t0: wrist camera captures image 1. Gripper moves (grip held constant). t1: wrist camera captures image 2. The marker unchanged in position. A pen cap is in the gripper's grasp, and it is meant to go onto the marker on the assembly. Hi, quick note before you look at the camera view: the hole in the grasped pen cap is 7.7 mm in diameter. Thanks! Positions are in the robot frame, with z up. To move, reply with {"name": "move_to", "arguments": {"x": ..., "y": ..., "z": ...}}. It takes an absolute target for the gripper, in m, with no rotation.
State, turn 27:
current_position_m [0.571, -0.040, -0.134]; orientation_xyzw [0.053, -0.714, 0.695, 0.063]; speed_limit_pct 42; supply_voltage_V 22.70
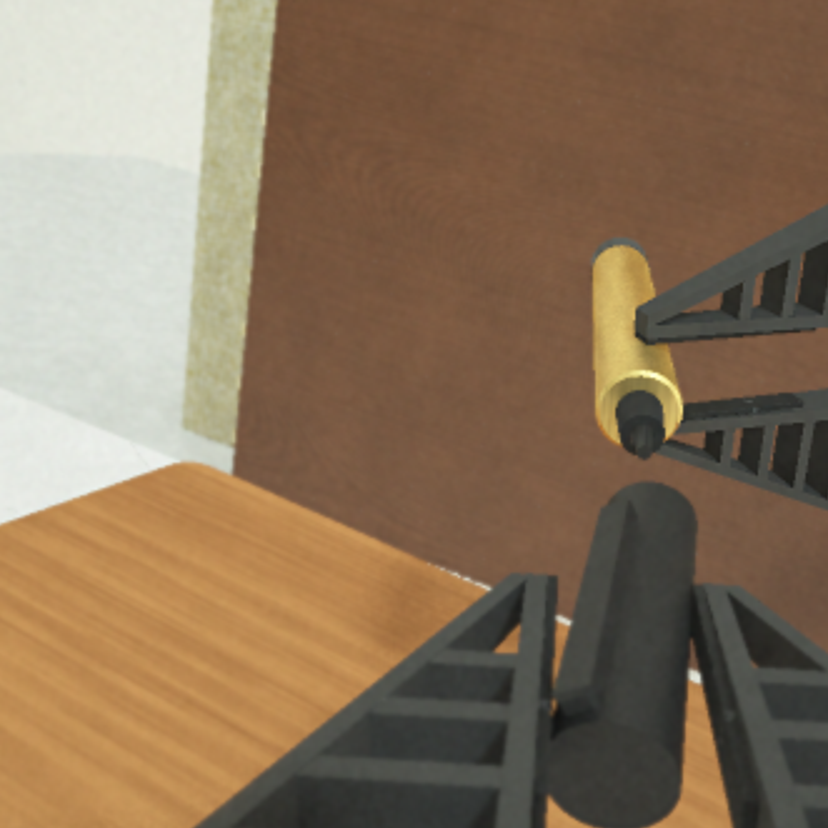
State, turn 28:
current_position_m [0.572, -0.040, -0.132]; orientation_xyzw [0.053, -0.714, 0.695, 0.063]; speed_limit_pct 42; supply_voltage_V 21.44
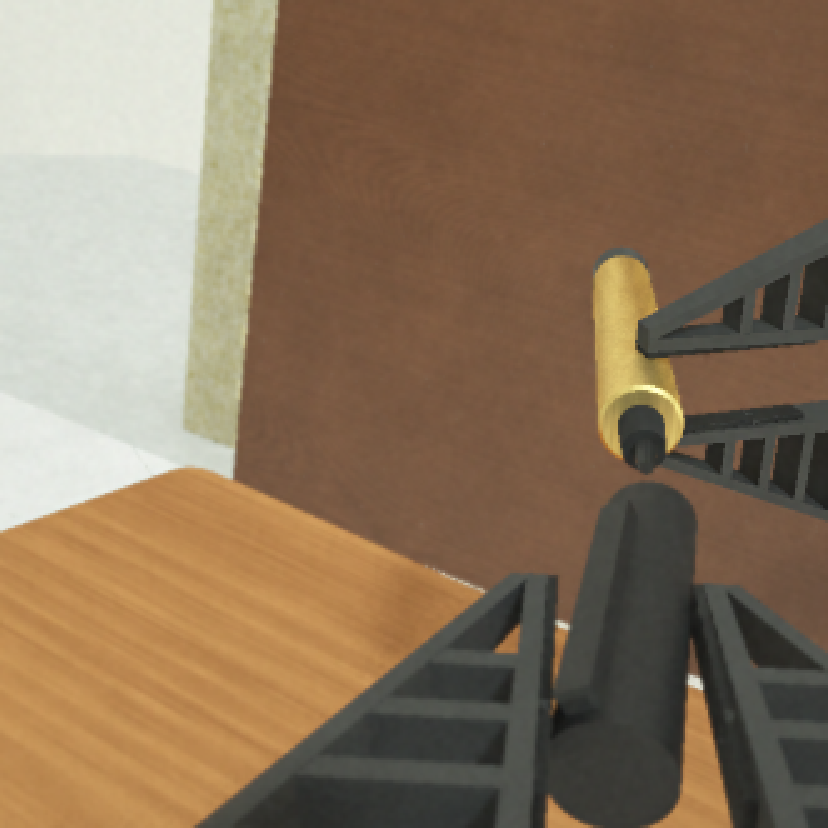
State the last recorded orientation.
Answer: [0.053, -0.714, 0.695, 0.063]
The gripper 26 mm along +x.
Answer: {"name": "move_to", "arguments": {"x": 0.598, "y": -0.040, "z": -0.132}}
